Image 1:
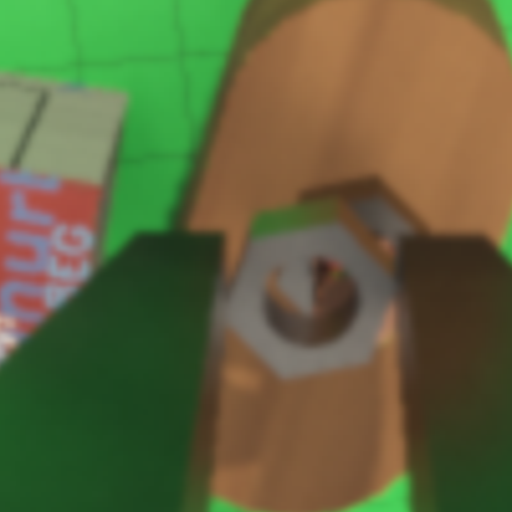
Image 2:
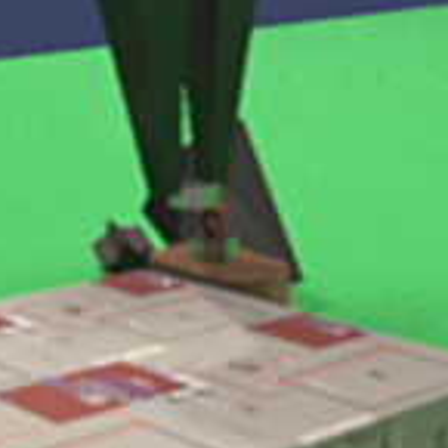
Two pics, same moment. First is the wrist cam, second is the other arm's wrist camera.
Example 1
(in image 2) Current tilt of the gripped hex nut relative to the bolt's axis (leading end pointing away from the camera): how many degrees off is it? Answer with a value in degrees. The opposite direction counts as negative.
0

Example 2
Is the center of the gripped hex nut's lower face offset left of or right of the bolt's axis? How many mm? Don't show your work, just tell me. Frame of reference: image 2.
Left, 4.2 mm

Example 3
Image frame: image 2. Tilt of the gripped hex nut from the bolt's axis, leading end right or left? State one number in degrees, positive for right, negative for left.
0
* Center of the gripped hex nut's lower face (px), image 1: (310, 271)
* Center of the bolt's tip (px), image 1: (357, 312)
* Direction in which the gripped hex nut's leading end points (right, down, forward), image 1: [0.00, -0.37, 0.93]
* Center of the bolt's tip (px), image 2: (212, 205)
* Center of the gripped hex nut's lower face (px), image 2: (194, 205)
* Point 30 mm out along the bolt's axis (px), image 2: (207, 76)
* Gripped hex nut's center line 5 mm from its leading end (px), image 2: (193, 184)
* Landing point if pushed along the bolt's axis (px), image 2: (194, 206)
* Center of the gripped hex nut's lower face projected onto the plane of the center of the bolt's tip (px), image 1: (310, 270)

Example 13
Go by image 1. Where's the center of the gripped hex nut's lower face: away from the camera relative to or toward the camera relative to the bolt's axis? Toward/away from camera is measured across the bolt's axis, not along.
Toward

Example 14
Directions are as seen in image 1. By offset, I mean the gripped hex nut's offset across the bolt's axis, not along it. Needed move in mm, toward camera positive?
-3.0 mm

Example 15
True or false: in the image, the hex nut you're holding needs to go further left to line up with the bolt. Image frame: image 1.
False

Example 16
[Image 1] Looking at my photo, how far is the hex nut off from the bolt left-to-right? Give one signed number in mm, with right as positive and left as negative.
-3.0 mm
